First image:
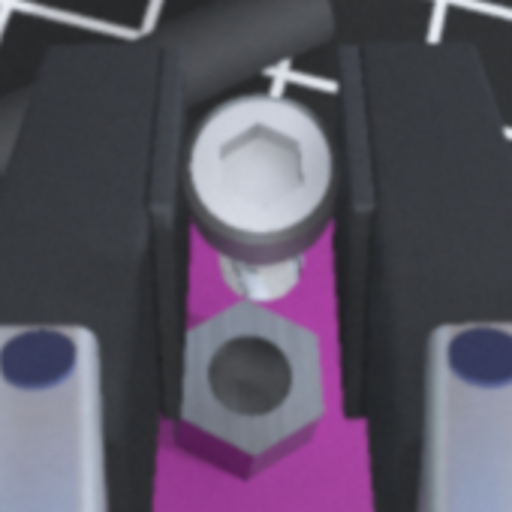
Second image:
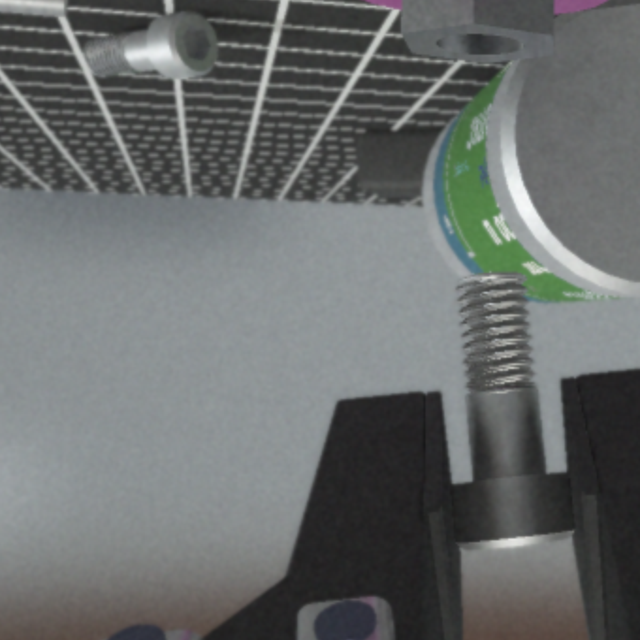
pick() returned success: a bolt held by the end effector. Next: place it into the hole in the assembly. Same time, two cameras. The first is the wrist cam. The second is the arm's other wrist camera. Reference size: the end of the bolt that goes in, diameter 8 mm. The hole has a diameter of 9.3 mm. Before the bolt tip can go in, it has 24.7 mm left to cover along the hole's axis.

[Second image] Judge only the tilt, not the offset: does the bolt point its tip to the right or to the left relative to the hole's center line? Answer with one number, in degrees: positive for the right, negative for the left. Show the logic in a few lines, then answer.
Tip at (490, 278)
20 mm back along its center line: (508, 468)
If it were straight, that would be at (486, 467)
The difference has a component of 21.8 px to the right
At about 9.57 px/mm, that's 21.8 / 9.57 = 2.3 mm
Its rear end leans asin(2.3 / 20) = 7° that way, so its tip points to the left
So: -7
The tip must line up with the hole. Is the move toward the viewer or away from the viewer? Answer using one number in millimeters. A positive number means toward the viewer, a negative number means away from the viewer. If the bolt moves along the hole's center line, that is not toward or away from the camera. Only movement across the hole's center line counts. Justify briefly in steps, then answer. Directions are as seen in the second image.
The second image: tip at (490, 278), hole at (480, 44)
The first image: tip at (261, 262), hole at (250, 375)
Let g be the gap along the axis, d the offset away from the second image's camera, and s the offset to the right in the second image
s ≈ 1.6 mm
In the second image it looks 24.6 mm out along the axis: 0.97 g + 0.23 d = 24.6
In the first image it looks 10.5 mm out along the axis: 0.35 g + 0.9 d - 0.26 s = 10.5
Solving: g = 24.8 mm, d = 2.5 mm
So: 2.5
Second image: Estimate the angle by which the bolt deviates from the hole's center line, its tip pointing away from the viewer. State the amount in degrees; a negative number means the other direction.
8
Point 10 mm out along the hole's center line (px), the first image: (260, 342)
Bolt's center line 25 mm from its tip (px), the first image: (261, 176)
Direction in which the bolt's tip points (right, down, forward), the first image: [0.01, 0.34, 0.94]
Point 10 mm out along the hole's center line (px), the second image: (478, 138)
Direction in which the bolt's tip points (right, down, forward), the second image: [-0.11, -0.97, 0.20]
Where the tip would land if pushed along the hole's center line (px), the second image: (494, 50)
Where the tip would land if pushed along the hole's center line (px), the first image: (235, 352)
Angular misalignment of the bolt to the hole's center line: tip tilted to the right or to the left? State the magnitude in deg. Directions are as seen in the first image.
Right, 4 degrees
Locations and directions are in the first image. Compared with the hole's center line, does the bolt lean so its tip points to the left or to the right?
Right
